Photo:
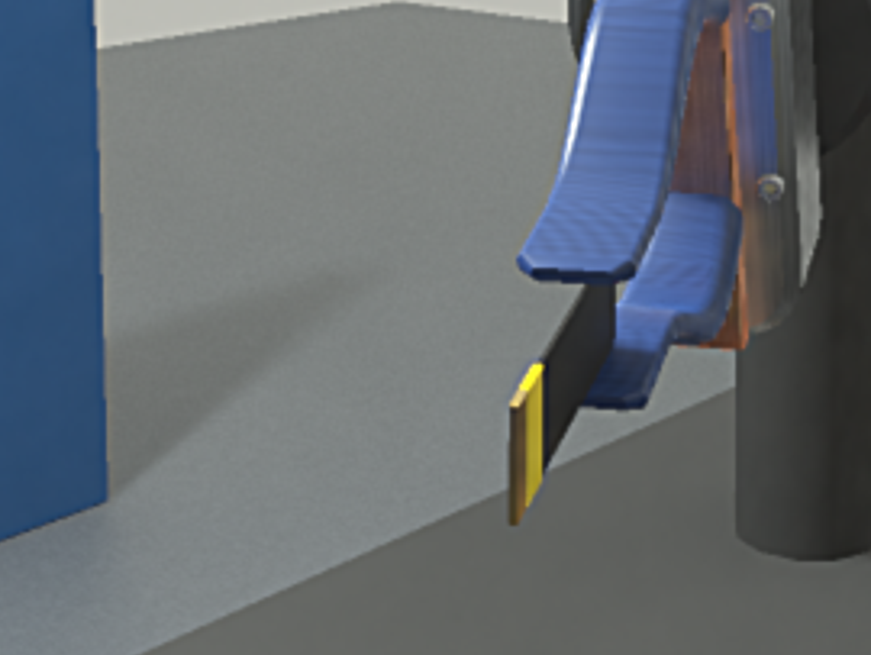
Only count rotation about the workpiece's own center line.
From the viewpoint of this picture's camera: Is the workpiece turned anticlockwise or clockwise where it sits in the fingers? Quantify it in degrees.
Clockwise, 6°
